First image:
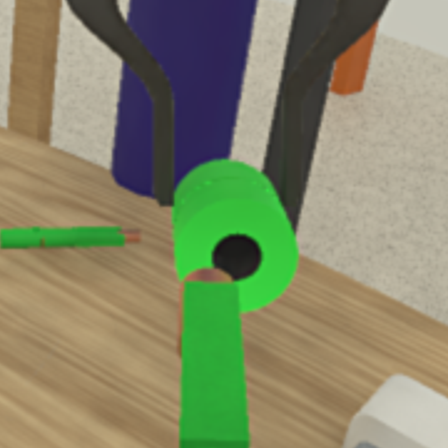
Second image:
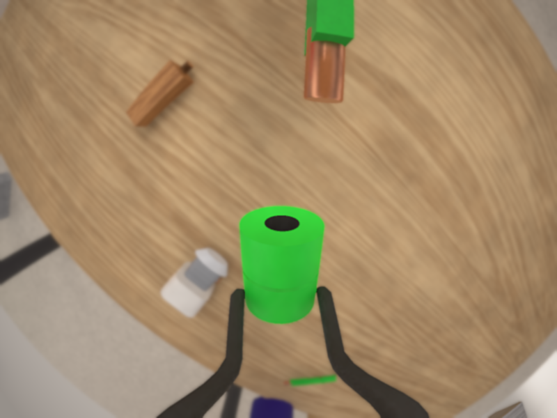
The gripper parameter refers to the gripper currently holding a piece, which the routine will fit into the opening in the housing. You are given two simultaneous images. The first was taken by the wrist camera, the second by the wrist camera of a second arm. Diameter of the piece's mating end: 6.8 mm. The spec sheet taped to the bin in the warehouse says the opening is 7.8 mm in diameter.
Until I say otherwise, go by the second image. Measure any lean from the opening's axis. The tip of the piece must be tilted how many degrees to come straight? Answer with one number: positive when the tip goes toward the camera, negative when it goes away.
-5.8°
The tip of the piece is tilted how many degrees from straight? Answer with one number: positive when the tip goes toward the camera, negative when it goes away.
+5.8°
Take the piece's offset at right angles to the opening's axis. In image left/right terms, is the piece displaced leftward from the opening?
No
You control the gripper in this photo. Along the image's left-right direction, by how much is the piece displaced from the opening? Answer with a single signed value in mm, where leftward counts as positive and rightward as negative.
-7 mm
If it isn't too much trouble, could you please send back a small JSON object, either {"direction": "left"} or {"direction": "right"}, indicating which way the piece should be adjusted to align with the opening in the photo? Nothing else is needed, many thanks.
{"direction": "left"}
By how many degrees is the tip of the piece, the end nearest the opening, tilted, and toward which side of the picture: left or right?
2.0° to the left
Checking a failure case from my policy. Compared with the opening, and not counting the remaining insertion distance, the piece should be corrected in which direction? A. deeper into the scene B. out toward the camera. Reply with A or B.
A
